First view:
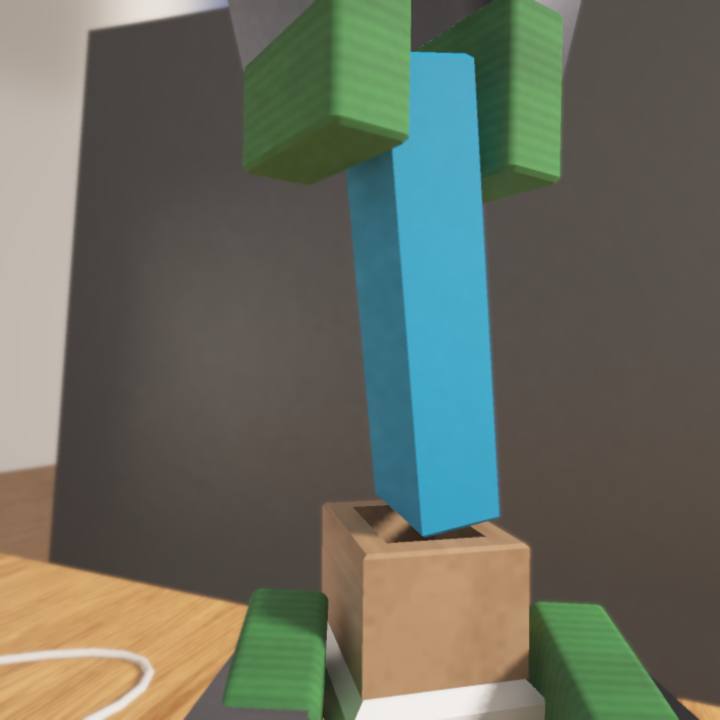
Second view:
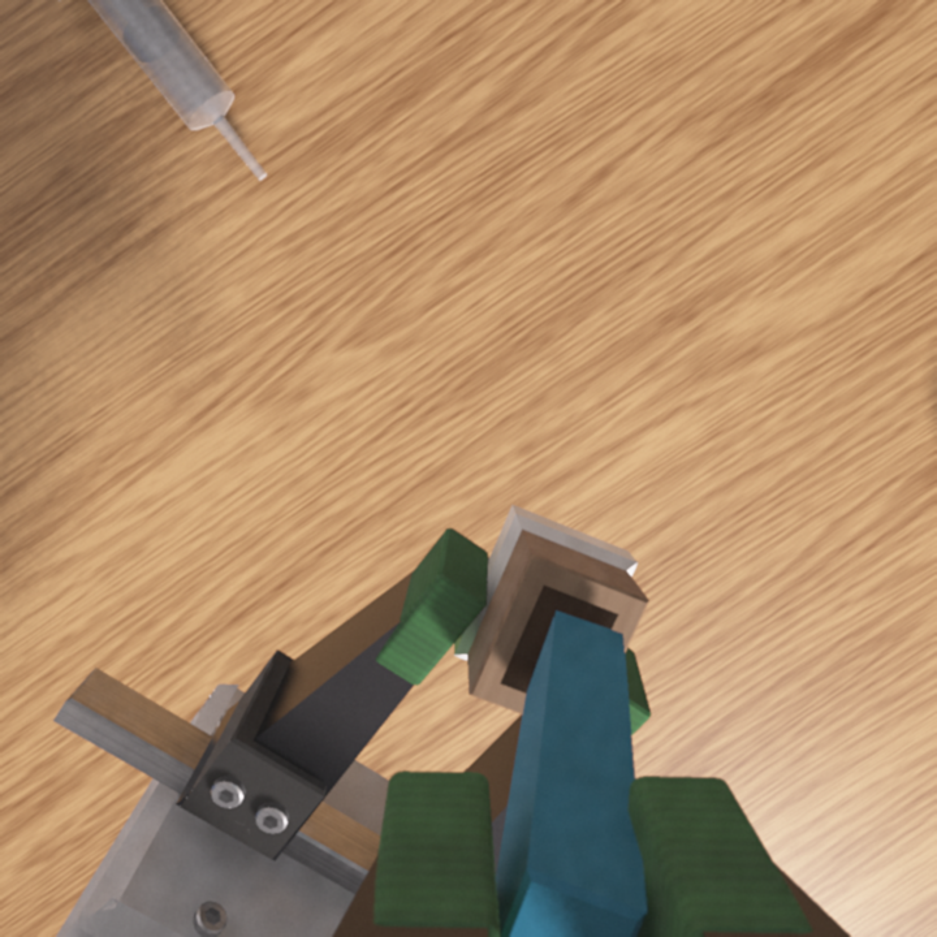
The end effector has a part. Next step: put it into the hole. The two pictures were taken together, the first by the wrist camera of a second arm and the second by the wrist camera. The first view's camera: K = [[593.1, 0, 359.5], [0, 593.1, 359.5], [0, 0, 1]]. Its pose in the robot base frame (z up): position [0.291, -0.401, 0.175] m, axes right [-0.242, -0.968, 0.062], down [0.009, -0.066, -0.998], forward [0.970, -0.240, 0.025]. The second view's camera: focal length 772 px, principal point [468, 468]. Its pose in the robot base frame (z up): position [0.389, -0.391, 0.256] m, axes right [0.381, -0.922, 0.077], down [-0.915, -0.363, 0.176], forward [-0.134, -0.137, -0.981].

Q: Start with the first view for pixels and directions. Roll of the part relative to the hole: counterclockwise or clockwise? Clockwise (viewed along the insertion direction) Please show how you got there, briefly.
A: Across its leading end, its midline runs from [401, 516] to [464, 500]
Matched to the hole, that would run from [400, 514] to [465, 502]
So it's rolled about 6° counterclockwise
=> counterclockwise
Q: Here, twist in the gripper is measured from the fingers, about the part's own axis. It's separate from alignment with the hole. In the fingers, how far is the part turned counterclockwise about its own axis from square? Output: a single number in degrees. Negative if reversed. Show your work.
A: Across its leading end, its midline runs from [401, 516] to [464, 500]
Square in the fingers, that would run from [406, 519] to [458, 498]
So it's rolled about 15° clockwise
=> -15
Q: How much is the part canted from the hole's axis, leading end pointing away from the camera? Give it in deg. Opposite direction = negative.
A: 10
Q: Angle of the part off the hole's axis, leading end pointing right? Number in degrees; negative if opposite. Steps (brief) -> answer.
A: Leading end at [433, 508]
30 mm back along its center line: [414, 246]
If it were straight, that would be at [436, 249]
The difference has a component of 22.2 px left
At about 8.98 px/mm, that's 22.2 / 8.98 = 2.5 mm
Its back end leans asin(2.5 / 30) = 5° that way, so its leading end points right
=> 5
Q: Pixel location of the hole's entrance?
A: [413, 520]
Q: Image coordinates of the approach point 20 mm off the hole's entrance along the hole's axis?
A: [415, 348]
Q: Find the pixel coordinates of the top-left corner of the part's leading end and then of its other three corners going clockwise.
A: [381, 498], [440, 484], [492, 520], [425, 537]
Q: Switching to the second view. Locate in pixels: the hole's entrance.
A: [558, 649]
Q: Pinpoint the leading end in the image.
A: [573, 663]
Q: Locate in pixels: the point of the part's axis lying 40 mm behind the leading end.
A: [561, 888]
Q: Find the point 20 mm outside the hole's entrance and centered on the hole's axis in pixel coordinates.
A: [583, 721]
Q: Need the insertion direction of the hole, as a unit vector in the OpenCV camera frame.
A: [-0.02, -0.17, 0.99]
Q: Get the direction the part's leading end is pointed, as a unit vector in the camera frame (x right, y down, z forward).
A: [0.16, -0.23, 0.96]
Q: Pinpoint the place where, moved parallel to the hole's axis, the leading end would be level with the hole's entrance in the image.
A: [571, 658]
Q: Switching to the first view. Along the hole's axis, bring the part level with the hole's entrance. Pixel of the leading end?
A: [433, 520]
